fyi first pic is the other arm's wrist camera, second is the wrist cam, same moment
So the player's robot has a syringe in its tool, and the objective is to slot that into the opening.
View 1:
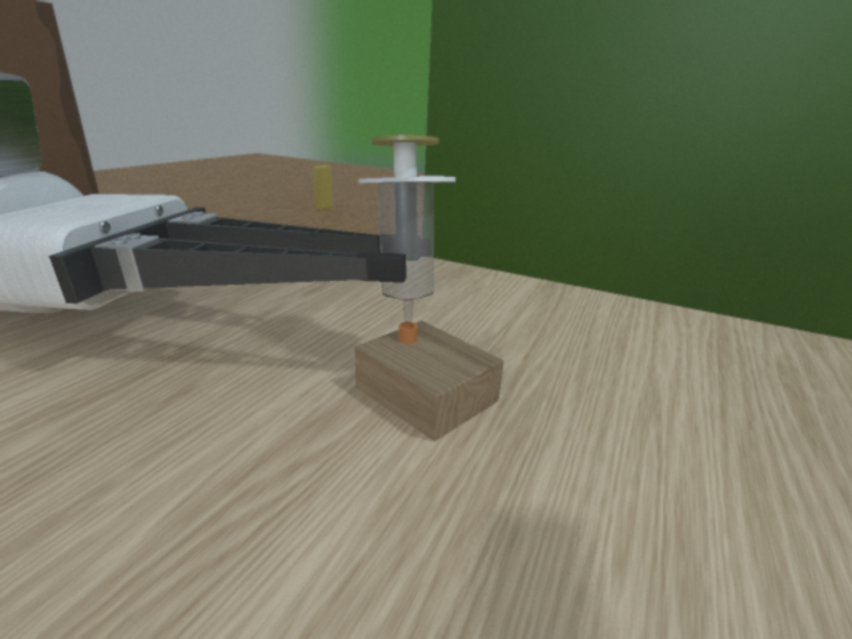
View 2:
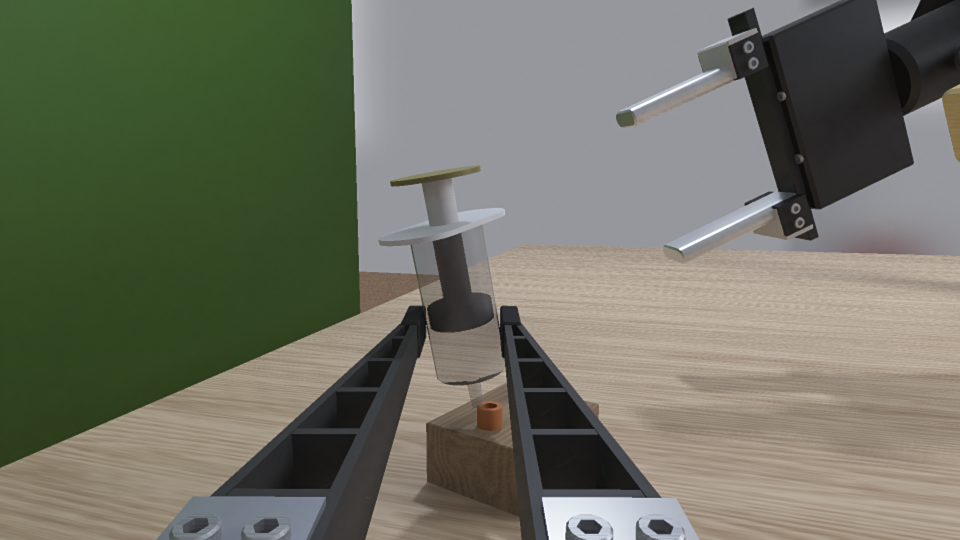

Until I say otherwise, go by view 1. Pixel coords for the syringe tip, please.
(408, 320)

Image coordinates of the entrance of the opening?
(408, 325)

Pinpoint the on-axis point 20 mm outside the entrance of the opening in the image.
(409, 282)

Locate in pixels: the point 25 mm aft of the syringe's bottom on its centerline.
(407, 264)

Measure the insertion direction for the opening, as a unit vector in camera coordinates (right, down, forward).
[-0.05, 0.90, 0.43]

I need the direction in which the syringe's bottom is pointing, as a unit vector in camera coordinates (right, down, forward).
[0.01, 0.97, 0.26]

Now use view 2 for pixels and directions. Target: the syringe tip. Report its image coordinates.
(477, 405)

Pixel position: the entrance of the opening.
(489, 405)

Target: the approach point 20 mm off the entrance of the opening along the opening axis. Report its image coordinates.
(490, 346)

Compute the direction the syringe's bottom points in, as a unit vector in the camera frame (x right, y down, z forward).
[0.17, 0.96, 0.22]

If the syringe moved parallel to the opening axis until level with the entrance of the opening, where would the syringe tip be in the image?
(477, 406)

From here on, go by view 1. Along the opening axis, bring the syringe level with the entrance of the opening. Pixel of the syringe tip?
(408, 321)

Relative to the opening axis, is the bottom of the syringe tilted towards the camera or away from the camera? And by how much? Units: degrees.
10.4° towards

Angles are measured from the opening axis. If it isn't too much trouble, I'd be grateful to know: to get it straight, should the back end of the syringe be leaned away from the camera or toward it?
Toward

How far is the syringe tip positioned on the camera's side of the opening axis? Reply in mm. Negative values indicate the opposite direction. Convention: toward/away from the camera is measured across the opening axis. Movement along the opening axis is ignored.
-4.0

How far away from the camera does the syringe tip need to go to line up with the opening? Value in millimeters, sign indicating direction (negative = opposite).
-4.0

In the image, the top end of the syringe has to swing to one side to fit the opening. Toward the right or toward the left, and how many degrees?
Toward the right, 3.0°

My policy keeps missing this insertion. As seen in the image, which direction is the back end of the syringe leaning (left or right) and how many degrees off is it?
Left, 3.0 degrees

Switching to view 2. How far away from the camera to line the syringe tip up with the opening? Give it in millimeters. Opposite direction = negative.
0.8
